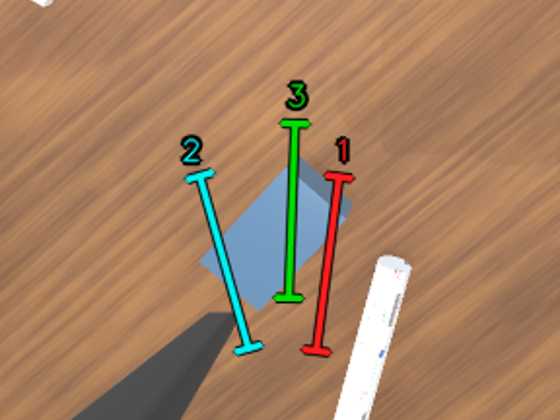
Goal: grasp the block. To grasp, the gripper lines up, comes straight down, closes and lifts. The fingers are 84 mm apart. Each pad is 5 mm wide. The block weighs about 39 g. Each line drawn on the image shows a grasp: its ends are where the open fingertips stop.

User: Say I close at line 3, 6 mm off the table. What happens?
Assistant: It's held firmly, and lifts cleanly.
